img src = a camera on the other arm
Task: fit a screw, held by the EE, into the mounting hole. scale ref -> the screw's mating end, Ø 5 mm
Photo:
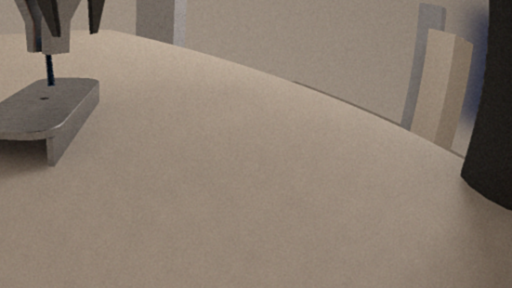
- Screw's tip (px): [51, 85]
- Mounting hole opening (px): [44, 98]
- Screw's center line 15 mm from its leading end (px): [49, 60]
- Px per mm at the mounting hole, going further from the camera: 0.4
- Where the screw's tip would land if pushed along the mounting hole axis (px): [51, 96]
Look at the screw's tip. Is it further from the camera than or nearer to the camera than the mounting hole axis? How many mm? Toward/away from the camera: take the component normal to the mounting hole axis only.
Can't tell exactly from this view: somewhere between 1 mm nearer and 10 mm further. A closer look or another angle would help.
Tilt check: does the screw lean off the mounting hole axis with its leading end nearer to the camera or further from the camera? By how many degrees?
Unclear from this view: probably between 26 degrees nearer and 3 degrees further. A closer look or another angle would help.
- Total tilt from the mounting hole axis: 7 degrees
